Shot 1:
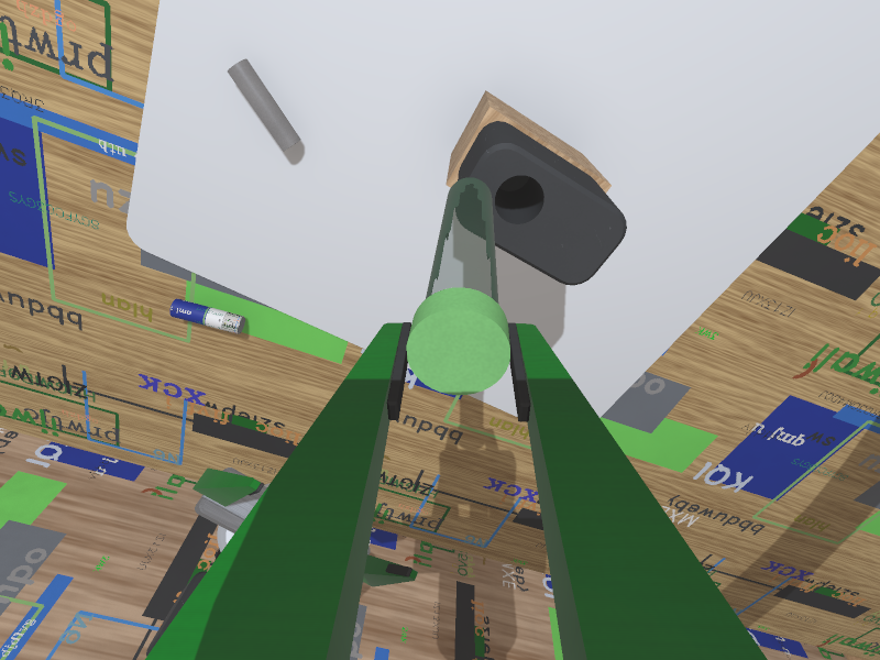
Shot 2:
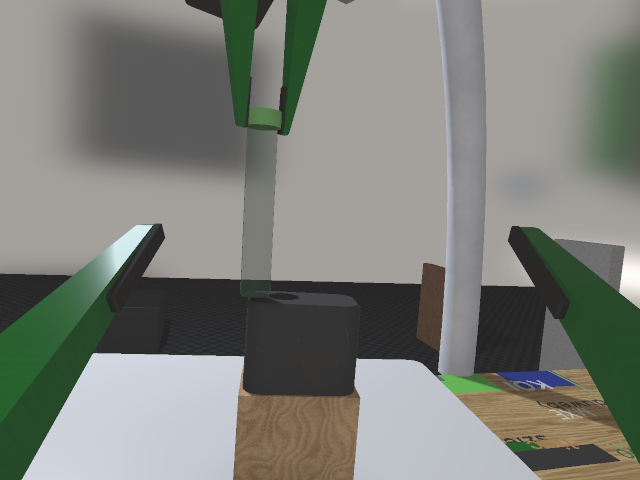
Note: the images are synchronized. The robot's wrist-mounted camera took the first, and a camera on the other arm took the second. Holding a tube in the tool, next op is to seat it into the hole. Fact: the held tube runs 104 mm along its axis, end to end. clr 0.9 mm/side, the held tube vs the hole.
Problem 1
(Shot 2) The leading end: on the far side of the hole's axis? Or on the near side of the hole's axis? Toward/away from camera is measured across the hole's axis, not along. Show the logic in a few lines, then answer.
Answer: Shot 2: leading end at (255, 295), hole at (283, 296)
Shot 1: leading end at (469, 199), hole at (519, 200)
Let g be the gap along the axis, d the offset away from shot 2's camera, and s the offset to the right in shot 2
s ≈ -16.8 mm
In shot 2 it looks -0.2 mm out along the axis: 0.98 g + 0.21 d + 0.01 s = -0.2
In shot 1 it looks -17.7 mm across the axis (right is positive): 0.78 d + 0.63 s = -17.7
Solving: g = 1.9 mm, d = -9.1 mm
Answer: Near side

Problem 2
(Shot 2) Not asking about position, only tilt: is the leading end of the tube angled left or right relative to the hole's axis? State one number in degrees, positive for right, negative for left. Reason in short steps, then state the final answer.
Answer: Leading end at (255, 295)
50 mm back along its center line: (259, 208)
If it were straight, that would be at (260, 208)
The difference has a component of 1.6 px left
At about 1.78 px/mm, that's 1.6 / 1.78 = 0.9 mm
Its tail end leans asin(0.9 / 50) = 1° that way, so its leading end points right
Answer: 1

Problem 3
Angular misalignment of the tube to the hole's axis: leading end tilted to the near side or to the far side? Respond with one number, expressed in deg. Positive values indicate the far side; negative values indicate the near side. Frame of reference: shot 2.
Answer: 0

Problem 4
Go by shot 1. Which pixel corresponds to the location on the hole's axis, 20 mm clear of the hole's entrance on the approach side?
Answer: (524, 217)

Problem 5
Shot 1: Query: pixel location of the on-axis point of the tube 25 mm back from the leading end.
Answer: (467, 221)

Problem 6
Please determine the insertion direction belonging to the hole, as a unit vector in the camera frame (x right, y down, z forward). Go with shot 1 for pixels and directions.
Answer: [0.05, -0.54, 0.84]

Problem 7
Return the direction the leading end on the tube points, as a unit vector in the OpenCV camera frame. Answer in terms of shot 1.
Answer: [0.07, -0.54, 0.84]

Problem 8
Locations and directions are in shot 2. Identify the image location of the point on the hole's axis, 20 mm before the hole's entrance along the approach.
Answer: (285, 263)

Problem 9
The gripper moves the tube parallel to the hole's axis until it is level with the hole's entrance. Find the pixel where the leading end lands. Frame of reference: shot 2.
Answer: (254, 298)

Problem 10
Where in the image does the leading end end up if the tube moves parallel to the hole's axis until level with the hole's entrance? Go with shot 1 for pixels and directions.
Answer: (469, 198)
